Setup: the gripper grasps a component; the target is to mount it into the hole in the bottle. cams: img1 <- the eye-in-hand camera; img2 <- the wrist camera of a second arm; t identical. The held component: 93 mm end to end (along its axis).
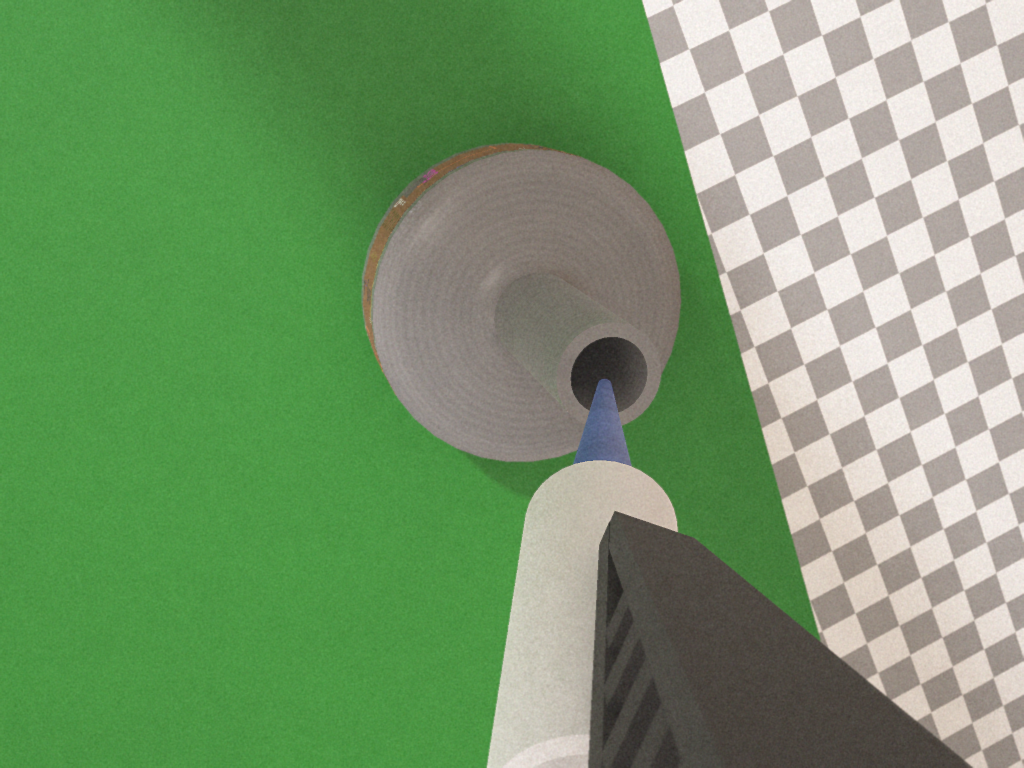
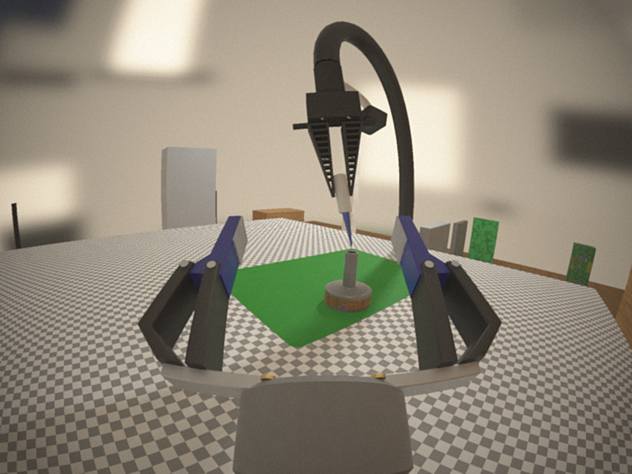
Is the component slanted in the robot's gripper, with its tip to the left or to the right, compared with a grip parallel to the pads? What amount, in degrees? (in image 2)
right, 4°
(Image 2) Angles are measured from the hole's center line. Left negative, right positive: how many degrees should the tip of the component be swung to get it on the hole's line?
-14°
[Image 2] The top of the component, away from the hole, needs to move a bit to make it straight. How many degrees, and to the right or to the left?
14° to the right
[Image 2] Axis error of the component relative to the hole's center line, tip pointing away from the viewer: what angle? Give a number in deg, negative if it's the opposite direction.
-13
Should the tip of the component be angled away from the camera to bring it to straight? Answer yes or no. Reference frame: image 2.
yes
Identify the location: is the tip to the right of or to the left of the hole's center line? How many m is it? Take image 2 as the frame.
left, 0.0010 m
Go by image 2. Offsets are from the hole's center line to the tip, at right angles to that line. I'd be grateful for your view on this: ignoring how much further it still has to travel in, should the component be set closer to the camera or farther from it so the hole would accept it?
closer
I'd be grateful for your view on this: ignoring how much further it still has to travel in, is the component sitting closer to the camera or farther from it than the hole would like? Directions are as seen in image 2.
farther
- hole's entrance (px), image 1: (609, 376)
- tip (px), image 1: (604, 385)
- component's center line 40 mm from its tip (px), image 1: (601, 510)
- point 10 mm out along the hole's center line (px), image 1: (630, 393)
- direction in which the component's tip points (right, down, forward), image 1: [0.08, -0.37, 0.93]
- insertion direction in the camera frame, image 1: [-0.23, -0.26, 0.94]
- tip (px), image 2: (351, 246)
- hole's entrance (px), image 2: (351, 252)
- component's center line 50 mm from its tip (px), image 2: (344, 207)
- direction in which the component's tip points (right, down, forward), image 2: [0.17, 0.99, -0.04]
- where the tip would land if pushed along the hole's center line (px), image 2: (351, 251)
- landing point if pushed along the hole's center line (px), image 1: (591, 373)
